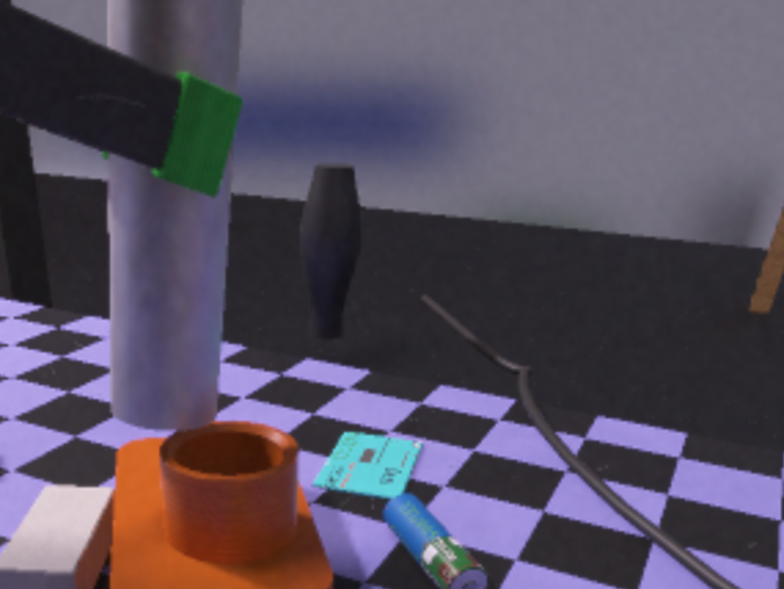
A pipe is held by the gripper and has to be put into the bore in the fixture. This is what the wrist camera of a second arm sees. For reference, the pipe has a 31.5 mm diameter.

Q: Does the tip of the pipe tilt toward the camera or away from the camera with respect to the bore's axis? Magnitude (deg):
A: toward, 2°
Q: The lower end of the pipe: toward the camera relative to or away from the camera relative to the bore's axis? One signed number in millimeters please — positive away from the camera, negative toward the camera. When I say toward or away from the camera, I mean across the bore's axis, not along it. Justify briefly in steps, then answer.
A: Tip at (164, 411), bore at (229, 447)
Gap along the axis ≈ 8.5 mm
Pushed straight in, it lands at (166, 437)
Its miss has a component of 11.9 px away from the camera
Scale that way ≈ 1.39 px/mm
Offset = 11.9 / 1.39 = 8.6 mm
Final answer: +8.6
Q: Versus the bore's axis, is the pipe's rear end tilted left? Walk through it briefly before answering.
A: Tip at (164, 411)
50 mm back along its center line: (169, 232)
If it were straight, that would be at (153, 233)
The difference has a component of 15.7 px right
At about 3.78 px/mm, that's 15.7 / 3.78 = 4.2 mm
Its rear end leans asin(4.2 / 50) = 5° that way, so its tip points left
Final answer: no
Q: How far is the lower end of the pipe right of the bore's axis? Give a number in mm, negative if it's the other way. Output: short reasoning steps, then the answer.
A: Tip at (164, 411), bore at (229, 447)
Gap along the axis ≈ 8.5 mm
Pushed straight in, it lands at (166, 437)
Its miss has a component of 62.9 px left
Scale that way ≈ 3.33 px/mm
Offset = 62.9 / 3.33 = 18.9 mm
Final answer: -18.9
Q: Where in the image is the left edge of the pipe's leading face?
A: (111, 408)
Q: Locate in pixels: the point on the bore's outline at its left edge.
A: (174, 449)
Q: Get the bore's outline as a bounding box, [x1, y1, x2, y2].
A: [174, 425, 284, 472]
